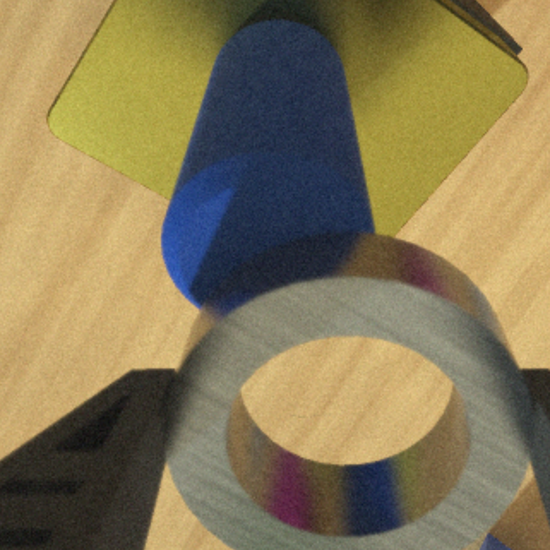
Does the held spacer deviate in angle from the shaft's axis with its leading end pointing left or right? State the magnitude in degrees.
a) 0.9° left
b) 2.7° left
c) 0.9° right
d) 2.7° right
d
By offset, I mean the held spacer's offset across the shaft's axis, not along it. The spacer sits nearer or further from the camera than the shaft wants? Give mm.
Further, 13 mm.
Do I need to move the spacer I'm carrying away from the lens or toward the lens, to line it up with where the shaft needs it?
I need to move it toward the lens.
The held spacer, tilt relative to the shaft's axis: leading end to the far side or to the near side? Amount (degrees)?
8.3° to the far side
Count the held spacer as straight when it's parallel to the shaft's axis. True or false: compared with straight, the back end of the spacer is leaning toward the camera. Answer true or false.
true
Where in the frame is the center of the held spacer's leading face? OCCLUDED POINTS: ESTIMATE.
(346, 378)
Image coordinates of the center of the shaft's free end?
(269, 259)
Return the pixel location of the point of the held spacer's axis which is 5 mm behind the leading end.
(347, 411)
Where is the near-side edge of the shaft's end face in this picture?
(264, 181)
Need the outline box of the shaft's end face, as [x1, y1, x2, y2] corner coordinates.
[179, 181, 357, 328]
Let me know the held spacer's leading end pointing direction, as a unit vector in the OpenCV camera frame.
[0.00, -0.30, 0.95]
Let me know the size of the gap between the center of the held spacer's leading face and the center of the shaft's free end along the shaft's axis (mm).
3
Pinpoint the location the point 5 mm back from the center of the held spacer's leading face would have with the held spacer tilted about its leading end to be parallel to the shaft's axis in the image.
(349, 417)
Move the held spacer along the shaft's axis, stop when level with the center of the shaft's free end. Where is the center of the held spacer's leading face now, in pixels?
(344, 359)
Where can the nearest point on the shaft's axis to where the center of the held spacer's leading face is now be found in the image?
(268, 276)
